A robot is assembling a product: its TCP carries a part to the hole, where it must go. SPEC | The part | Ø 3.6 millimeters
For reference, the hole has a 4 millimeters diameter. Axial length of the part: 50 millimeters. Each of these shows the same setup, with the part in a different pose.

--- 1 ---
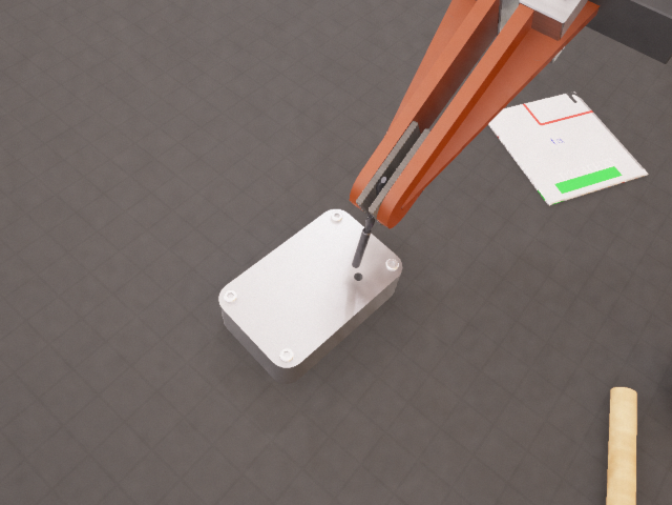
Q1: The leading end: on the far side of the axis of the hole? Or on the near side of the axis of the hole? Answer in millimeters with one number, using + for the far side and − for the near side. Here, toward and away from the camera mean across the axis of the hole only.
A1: 1.4

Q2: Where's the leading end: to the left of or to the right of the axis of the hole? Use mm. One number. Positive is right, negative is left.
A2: -2.2

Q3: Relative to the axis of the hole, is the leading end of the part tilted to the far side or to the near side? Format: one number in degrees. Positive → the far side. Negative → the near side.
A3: -5

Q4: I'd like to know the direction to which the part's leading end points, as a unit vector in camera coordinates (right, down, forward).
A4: [-0.16, 0.60, 0.79]

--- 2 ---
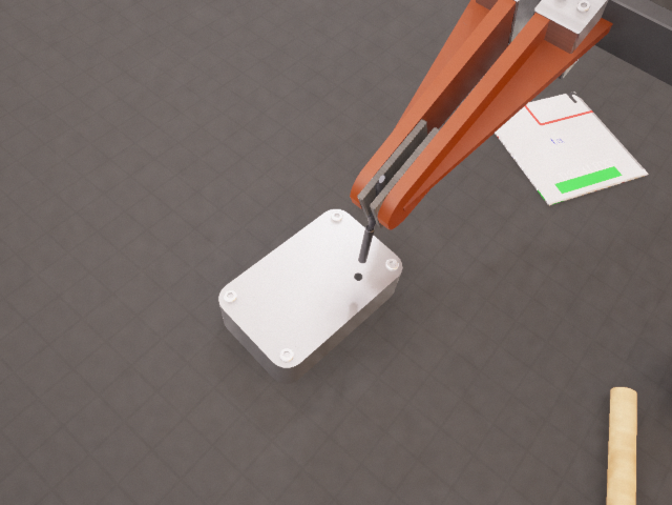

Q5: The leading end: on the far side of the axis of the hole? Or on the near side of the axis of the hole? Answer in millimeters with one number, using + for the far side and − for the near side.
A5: 0.0

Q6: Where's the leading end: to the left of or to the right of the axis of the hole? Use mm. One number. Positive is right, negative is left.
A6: 0.0

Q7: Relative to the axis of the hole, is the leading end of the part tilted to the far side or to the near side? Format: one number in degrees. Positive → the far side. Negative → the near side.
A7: 0

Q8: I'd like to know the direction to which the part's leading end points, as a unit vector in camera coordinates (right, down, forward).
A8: [-0.08, 0.54, 0.84]

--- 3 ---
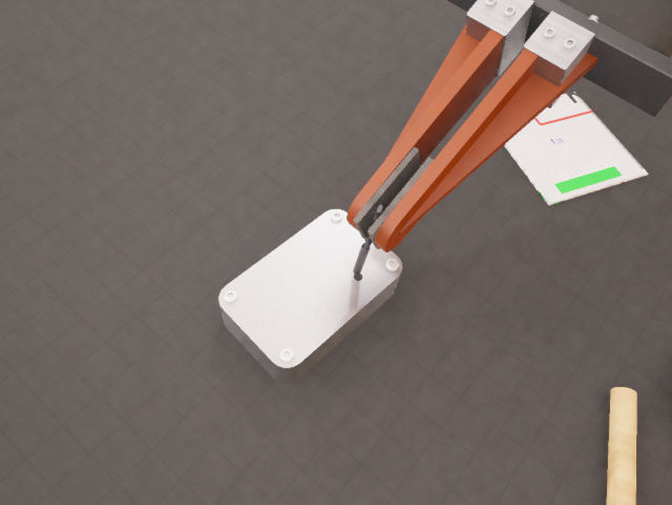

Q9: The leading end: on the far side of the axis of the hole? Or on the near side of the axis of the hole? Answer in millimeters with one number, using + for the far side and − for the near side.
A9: 2.1

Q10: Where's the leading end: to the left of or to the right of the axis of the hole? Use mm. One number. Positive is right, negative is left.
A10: -1.1

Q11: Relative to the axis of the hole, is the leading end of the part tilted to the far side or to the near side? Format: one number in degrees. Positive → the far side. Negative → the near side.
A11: 5

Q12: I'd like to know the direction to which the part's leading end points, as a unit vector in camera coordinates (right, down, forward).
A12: [-0.12, 0.46, 0.88]
